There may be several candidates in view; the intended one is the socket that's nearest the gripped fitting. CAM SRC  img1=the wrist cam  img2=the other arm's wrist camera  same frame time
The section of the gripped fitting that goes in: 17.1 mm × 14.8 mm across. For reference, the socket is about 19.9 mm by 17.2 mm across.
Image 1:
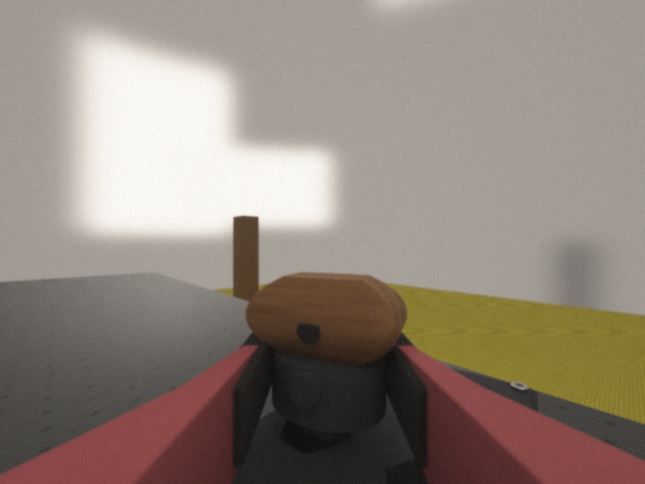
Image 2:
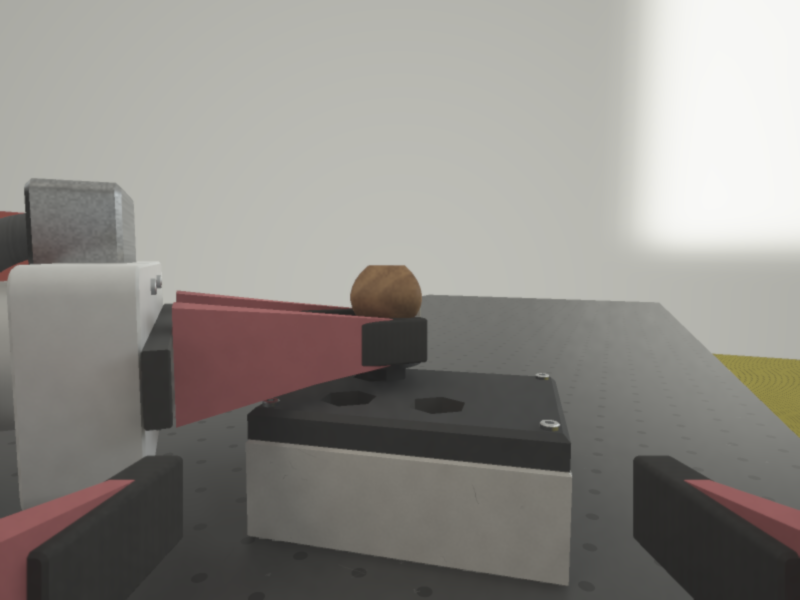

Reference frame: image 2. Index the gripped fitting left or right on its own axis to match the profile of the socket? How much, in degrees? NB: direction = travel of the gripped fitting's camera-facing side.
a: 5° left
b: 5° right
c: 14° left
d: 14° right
c

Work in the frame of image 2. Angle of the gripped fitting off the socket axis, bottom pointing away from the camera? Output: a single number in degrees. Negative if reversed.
0

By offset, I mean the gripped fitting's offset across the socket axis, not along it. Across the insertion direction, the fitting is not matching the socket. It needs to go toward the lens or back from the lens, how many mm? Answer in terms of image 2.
Back from the lens, 3.6 mm.

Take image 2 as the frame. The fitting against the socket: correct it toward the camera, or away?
away
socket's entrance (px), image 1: [311, 429]
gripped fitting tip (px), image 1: [327, 422]
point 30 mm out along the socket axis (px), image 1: [311, 328]
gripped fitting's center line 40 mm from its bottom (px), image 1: [327, 292]
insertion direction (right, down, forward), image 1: [0.00, 1.00, 0.00]
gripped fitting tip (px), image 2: [387, 376]
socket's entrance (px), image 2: [376, 375]
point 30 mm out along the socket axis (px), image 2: [376, 303]
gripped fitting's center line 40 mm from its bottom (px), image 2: [387, 277]
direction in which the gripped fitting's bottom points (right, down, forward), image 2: [0.00, 1.00, 0.08]
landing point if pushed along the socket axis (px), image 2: [387, 377]
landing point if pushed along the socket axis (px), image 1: [327, 424]
